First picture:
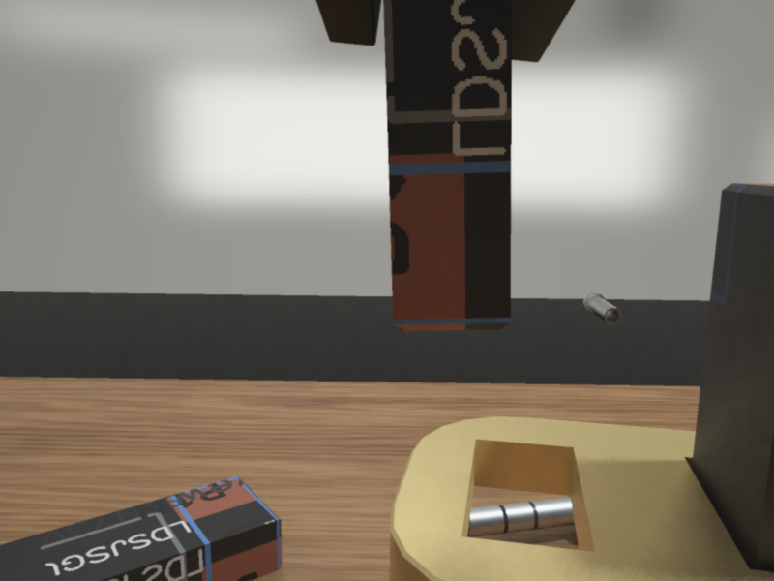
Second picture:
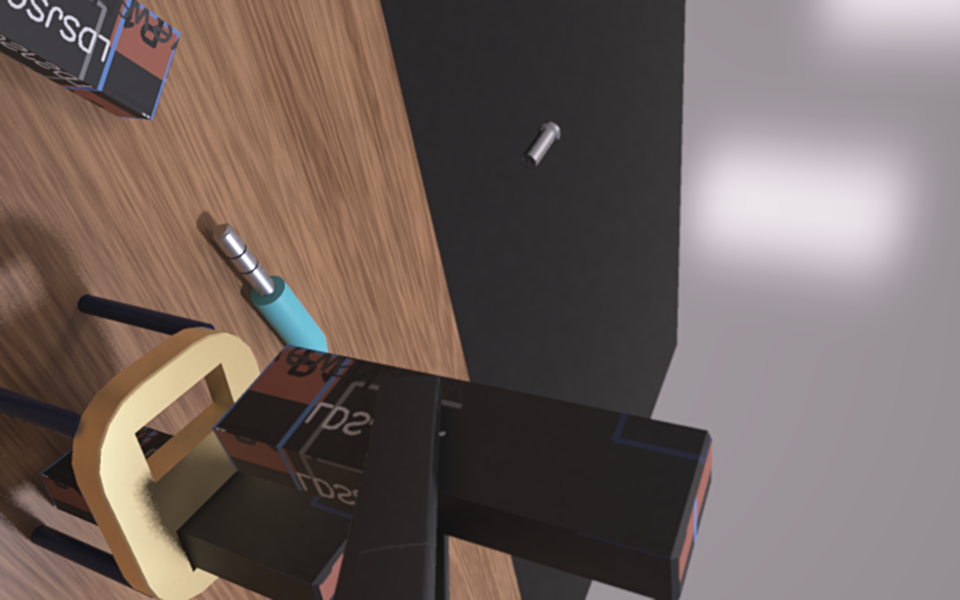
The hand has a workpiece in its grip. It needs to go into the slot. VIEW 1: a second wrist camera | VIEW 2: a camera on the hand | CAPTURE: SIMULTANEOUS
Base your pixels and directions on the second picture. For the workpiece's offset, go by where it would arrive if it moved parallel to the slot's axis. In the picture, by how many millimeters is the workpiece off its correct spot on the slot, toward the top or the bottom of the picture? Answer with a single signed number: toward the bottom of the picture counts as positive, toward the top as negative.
-7.1 mm
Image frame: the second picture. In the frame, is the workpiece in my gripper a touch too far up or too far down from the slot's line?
up
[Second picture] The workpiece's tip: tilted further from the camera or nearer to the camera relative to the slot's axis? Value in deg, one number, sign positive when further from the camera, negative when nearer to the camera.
2
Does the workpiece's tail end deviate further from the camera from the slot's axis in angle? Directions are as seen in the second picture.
no
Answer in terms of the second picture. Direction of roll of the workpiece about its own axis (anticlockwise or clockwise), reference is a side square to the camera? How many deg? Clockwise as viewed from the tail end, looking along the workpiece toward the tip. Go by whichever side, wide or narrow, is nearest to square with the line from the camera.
clockwise, 35 degrees
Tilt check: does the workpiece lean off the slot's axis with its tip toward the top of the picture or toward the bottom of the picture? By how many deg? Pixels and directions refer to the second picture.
down, 1 degree
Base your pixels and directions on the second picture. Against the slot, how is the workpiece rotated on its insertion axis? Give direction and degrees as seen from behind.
Anticlockwise 8°
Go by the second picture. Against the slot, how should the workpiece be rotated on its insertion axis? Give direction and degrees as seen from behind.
Clockwise 8°
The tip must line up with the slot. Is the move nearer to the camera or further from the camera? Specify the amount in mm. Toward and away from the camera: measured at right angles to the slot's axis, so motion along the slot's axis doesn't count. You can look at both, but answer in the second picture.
further, 7.5 mm
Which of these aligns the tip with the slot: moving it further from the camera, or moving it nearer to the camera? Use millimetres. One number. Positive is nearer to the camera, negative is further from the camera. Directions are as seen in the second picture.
-7.5
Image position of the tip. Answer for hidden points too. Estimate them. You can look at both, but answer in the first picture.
(447, 308)
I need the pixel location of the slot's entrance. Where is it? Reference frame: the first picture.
(525, 485)
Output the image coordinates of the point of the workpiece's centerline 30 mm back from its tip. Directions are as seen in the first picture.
(443, 47)
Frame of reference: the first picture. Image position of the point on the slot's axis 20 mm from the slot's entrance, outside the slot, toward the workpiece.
(533, 329)
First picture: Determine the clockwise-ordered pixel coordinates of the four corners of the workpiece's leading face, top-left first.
(407, 291), (481, 290), (500, 329), (402, 331)
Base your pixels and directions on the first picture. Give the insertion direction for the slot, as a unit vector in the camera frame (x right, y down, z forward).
[-0.01, 0.98, 0.19]
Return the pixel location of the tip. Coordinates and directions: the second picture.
(258, 404)
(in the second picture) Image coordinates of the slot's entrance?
(189, 420)
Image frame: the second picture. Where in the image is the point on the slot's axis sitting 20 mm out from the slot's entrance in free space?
(261, 443)
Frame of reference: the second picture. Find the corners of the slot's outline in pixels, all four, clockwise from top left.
(134, 433), (221, 362), (236, 409), (155, 483)
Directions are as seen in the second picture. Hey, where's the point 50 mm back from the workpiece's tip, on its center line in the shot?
(484, 461)
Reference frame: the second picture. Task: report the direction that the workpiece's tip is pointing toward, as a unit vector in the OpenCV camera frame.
[-0.89, -0.13, 0.43]
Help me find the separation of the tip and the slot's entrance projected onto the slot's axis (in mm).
22.0 mm
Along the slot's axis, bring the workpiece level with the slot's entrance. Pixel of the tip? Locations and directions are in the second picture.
(177, 381)
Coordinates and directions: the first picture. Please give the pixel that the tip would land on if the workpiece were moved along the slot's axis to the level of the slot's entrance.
(442, 475)
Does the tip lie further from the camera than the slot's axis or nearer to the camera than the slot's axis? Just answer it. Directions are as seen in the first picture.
further
